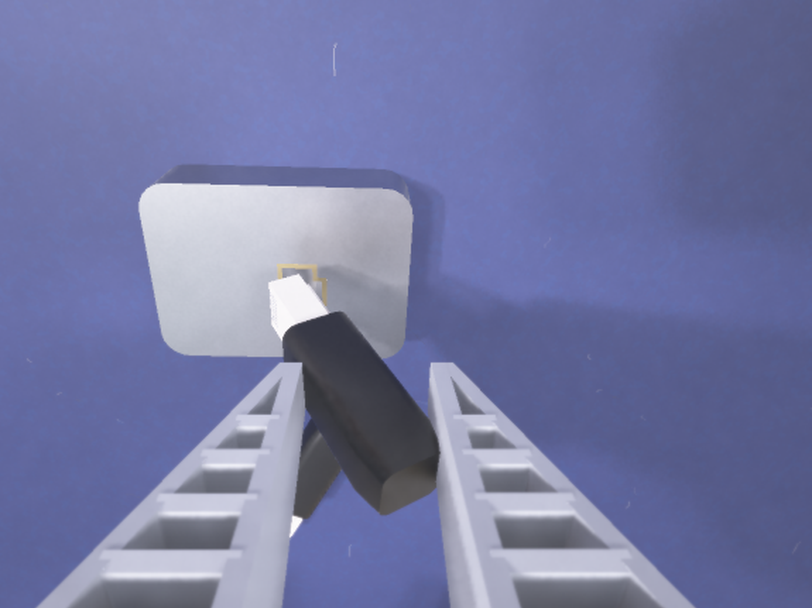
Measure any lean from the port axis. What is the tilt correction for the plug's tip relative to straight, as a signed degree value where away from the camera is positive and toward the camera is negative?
+4°

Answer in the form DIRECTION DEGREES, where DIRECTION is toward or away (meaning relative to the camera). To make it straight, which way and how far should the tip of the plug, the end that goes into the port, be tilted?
away 4

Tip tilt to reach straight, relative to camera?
4° away from the camera.

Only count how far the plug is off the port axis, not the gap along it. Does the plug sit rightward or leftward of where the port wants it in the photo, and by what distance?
Leftward, 2 mm

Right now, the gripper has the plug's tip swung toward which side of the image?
Left

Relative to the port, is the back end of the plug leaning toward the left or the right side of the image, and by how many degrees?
Toward the right side, 32 degrees

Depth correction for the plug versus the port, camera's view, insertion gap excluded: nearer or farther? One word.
farther
